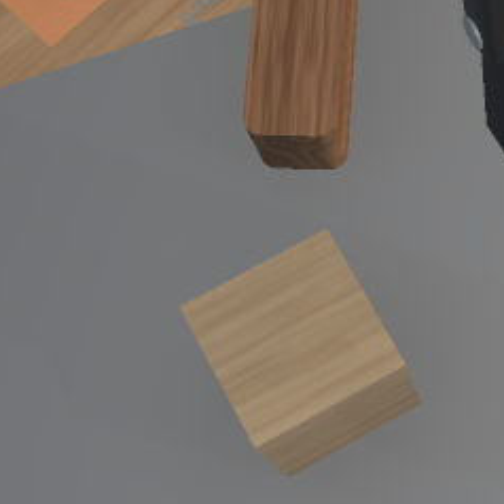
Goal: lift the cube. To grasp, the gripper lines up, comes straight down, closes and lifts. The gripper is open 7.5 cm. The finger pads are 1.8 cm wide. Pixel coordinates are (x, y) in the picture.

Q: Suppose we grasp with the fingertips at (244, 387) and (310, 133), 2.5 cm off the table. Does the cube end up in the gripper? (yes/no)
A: no
